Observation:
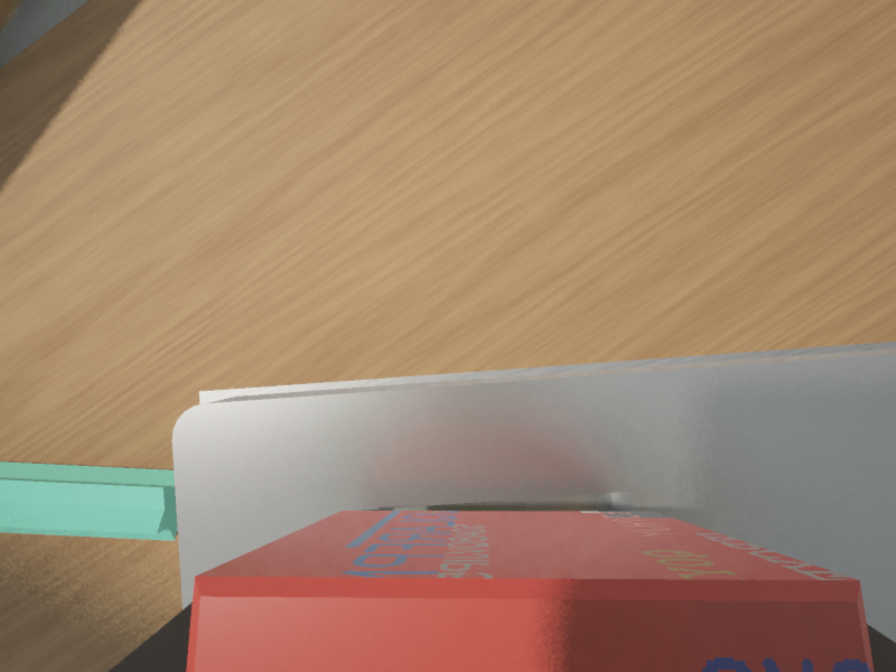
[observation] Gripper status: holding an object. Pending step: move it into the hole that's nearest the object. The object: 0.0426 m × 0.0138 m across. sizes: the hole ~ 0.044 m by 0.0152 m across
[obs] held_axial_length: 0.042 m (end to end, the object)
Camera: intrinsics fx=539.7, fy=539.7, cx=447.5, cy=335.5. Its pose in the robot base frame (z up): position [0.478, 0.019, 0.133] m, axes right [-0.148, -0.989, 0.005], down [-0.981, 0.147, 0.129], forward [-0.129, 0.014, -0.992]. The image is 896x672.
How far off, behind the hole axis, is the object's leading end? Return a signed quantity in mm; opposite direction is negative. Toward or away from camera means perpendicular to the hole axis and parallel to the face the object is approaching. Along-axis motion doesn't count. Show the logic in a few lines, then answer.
Leading end at (495, 563), hole at (490, 552)
Gap along the axis ≈ 8.4 mm
Pushed straight in, it lands at (491, 541)
Its miss has a component of 10.6 px toward the viewer
Scale that way ≈ 6.65 px/mm
Offset = 10.6 / 6.65 = 1.6 mm
Answer: -1.6
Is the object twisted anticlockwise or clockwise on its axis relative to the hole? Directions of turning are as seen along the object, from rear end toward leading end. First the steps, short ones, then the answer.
Across its leading end, its midline runs from (348, 562) to (647, 564)
Matched to the hole, that would run from (348, 572) to (646, 554)
So it's rolled about 4° clockwise
Answer: Clockwise
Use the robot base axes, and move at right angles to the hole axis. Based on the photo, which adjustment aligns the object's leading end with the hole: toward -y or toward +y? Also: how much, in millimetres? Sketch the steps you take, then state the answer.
Move to the right ≈ -0.5 mm, along [0.05, -1.00, -0.02]
Move away from the viewer ≈ 1.6 mm, along [-0.99, -0.05, 0.15]
y: -0.5 × -1.0 + 1.6 × -0.05 = 0.4 mm
Answer: 0.4 mm +y
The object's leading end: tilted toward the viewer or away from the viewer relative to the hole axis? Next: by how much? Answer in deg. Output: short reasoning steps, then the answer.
If it were straight, the object would be seen about 22° from end-on
It's seen about 11° from end-on
Its rear end leans 22 - 11 = 11° toward the viewer, so its leading end points away from the viewer
Answer: 11 degrees away
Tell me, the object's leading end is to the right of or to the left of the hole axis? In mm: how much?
0.5 mm right
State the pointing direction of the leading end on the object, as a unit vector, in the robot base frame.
[-0.34, 0.00, -0.94]
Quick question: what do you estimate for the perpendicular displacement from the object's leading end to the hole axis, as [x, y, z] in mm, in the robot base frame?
[-1.6, 0.4, 0.2]
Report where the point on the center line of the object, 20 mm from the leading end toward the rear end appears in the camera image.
(503, 604)
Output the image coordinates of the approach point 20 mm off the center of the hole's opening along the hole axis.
(503, 618)
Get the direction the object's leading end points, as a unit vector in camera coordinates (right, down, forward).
[0.05, 0.21, 0.98]
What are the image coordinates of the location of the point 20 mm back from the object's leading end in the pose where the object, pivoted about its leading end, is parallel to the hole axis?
(512, 645)
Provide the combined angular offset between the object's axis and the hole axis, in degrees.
11
